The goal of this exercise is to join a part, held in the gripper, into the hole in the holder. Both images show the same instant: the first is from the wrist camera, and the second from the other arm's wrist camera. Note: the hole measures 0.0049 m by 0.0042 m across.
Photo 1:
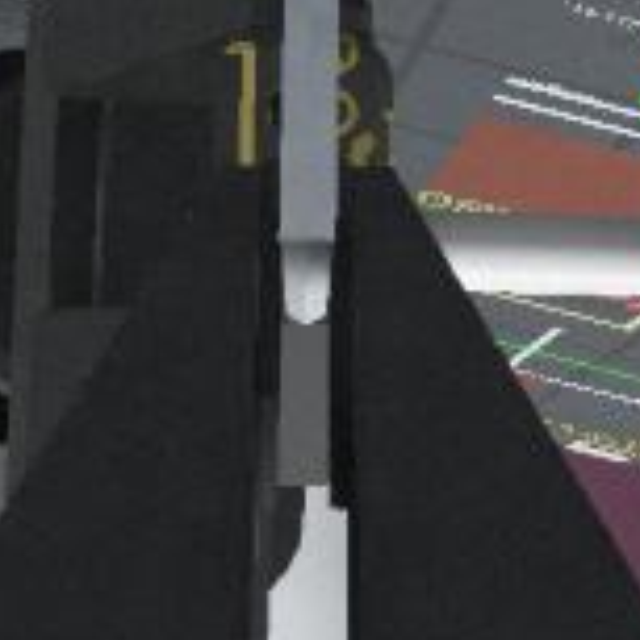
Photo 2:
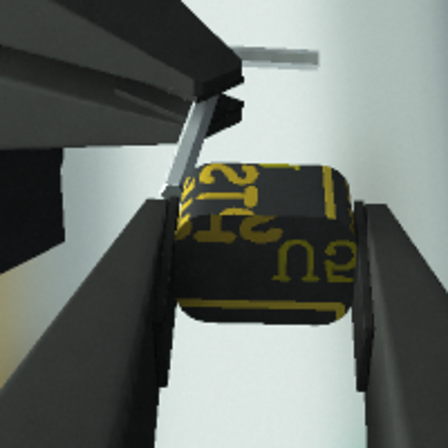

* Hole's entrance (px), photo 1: (290, 109)
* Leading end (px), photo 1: (306, 303)
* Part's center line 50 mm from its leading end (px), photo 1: (307, 224)
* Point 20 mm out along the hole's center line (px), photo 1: (289, 79)
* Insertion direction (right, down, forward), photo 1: [0.00, 0.20, 0.98]
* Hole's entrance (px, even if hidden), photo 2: (295, 217)
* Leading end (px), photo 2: (172, 194)
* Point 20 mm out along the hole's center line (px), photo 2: (293, 154)
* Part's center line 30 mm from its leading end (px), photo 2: (201, 110)
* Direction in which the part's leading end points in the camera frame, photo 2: [-0.09, 0.38, -0.92]
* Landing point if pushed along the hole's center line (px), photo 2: (170, 204)
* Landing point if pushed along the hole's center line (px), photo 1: (305, 304)
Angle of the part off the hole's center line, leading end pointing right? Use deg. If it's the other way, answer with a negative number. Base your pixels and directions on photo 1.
0
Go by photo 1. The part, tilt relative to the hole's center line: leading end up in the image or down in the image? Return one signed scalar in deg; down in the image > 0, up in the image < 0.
5
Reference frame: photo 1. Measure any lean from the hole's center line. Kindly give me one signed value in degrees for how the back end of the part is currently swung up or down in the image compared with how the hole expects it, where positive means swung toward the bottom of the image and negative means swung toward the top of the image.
-5°
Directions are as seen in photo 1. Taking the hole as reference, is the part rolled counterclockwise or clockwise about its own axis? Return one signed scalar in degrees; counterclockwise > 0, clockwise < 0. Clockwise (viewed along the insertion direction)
0
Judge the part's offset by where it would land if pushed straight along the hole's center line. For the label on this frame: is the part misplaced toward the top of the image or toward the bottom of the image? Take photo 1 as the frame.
Bottom
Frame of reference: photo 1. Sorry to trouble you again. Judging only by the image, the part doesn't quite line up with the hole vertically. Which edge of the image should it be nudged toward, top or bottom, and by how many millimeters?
Top, 19 mm
